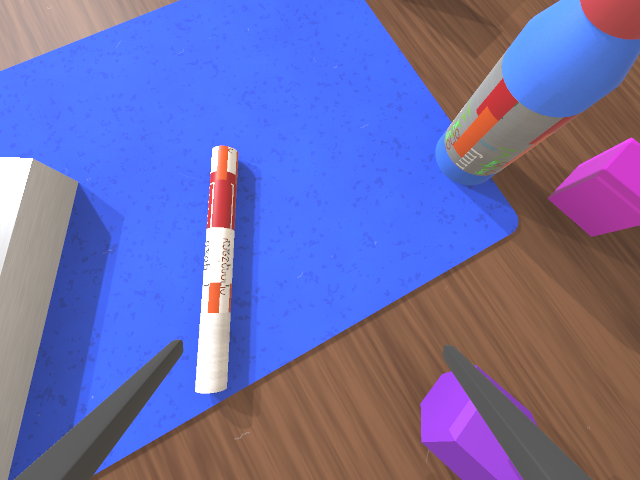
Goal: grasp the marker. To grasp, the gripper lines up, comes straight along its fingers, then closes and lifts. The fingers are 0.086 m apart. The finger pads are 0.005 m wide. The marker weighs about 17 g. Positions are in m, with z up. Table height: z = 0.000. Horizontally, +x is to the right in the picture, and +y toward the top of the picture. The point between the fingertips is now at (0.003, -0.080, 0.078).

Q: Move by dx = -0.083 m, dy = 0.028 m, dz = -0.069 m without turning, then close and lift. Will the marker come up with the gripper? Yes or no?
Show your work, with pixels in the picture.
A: Open fingertips: (95, 278) and (245, 281)
Their height above the table: 0.009 m
Way in: clear.
The fingers overlap it by 0.009 m from their tips.
Width at the pads: 0.016 m
Once gripped, the pads press on it about 15° from head-on.
Weight: about 17 g
Center of mass: (219, 260)
The pads can hold that.
Answer: Yes

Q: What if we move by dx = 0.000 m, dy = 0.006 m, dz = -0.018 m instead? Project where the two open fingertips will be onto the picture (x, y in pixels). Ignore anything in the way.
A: (205, 322) and (421, 327)

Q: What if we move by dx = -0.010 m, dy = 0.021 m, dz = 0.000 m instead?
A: (160, 280) and (409, 286)

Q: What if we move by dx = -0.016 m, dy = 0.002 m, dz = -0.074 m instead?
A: (212, 323) and (361, 326)

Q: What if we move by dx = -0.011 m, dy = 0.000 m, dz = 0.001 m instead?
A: (147, 346) and (411, 351)
